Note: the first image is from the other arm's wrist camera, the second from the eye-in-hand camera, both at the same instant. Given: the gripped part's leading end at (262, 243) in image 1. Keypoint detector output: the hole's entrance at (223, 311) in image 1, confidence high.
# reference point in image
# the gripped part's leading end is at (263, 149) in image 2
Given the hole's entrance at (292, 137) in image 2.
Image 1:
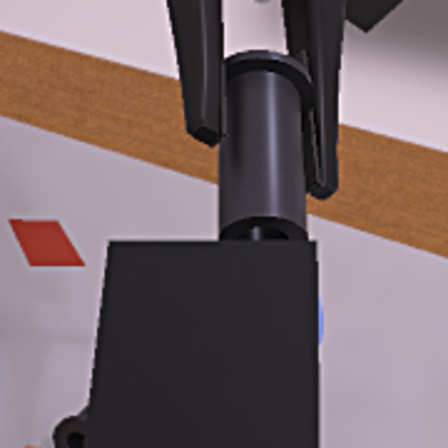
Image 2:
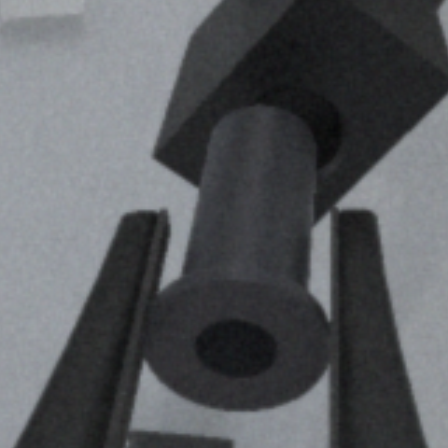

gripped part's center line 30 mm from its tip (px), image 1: (259, 103)
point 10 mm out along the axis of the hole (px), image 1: (225, 253)
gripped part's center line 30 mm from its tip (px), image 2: (239, 325)
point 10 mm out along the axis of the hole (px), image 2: (290, 175)
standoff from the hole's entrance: 11.1 mm
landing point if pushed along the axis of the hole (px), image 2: (267, 108)
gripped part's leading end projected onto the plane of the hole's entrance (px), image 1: (261, 307)

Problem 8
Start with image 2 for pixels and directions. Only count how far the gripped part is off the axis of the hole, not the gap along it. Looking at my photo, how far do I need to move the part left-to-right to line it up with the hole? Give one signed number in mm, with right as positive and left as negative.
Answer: +4.1 mm

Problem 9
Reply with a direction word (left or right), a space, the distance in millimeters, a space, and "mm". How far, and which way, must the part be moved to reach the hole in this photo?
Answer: right 4.1 mm

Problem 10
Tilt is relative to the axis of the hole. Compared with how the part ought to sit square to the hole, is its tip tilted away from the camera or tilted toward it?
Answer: Toward it

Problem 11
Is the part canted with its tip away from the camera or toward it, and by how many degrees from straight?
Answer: Tip toward the camera, 6°

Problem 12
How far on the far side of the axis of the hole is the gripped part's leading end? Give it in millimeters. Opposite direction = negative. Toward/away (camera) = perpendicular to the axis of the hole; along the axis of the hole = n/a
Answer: -4.6

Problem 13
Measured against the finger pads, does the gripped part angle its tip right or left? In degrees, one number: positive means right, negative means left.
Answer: 1

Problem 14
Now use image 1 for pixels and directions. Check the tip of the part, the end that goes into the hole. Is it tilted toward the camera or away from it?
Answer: Toward the camera

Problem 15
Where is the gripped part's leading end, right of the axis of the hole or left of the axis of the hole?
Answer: right

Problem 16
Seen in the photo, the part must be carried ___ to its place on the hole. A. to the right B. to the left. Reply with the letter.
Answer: B
